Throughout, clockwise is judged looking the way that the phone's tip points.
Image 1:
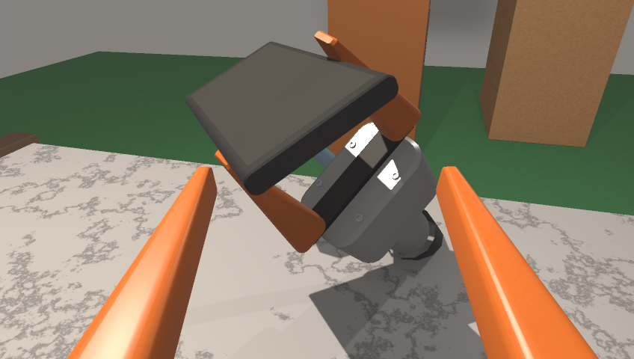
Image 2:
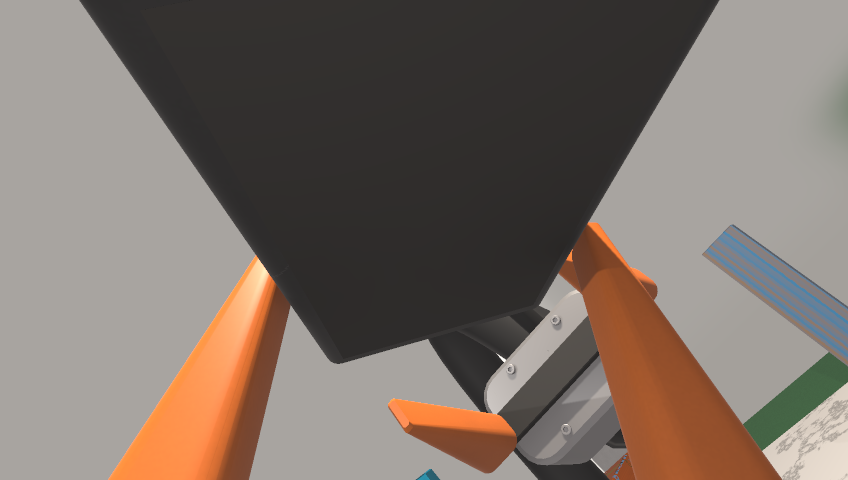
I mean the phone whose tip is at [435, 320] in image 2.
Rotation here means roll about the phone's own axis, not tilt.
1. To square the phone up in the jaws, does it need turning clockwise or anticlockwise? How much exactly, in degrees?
16.2 deg clockwise

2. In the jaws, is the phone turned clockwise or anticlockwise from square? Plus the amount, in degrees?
16.2 deg anticlockwise
